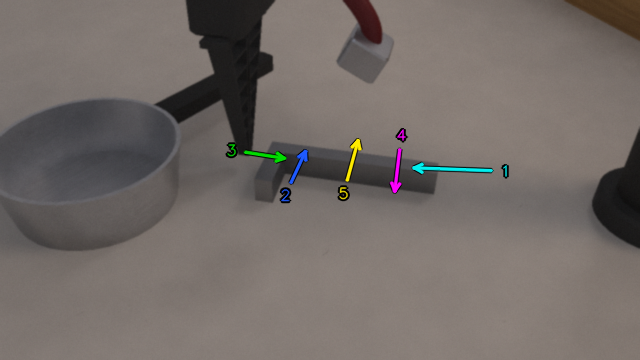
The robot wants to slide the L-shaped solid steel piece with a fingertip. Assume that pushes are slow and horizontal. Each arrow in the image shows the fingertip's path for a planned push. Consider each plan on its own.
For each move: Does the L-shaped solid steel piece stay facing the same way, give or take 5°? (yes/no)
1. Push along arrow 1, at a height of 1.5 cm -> yes
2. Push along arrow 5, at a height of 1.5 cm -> no
